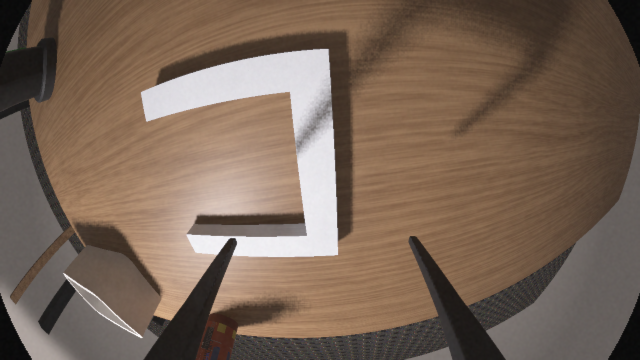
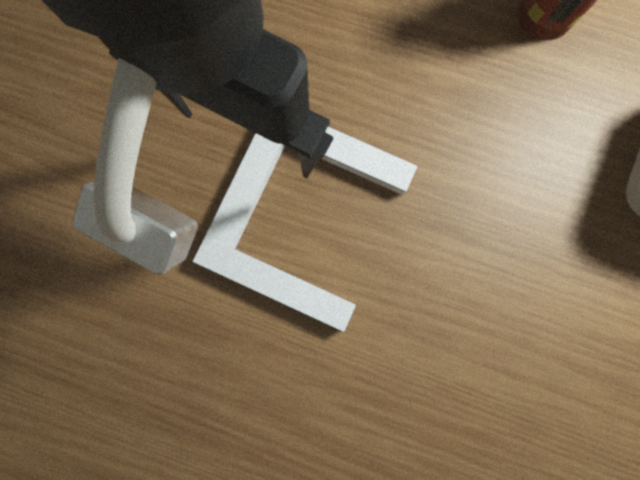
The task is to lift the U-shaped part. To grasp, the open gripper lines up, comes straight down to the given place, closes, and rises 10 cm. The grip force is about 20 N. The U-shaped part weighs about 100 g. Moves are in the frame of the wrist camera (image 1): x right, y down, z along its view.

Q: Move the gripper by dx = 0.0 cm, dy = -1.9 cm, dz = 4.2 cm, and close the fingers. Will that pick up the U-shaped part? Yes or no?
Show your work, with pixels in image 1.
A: Open fingertips: (257, 198) and (386, 196)
Their height above the table: 0.7 cm
Way in: clear.
The fingers overlap it by 0.8 cm from their tips.
Width at the pads: 2.1 cm
Once gripped, the pads press on it head-on.
Weight: about 100 g
Center of mass: (259, 172), 4.5 cm horizontally from the middle of where it's gripped
The pads can hold that.
Answer: Yes
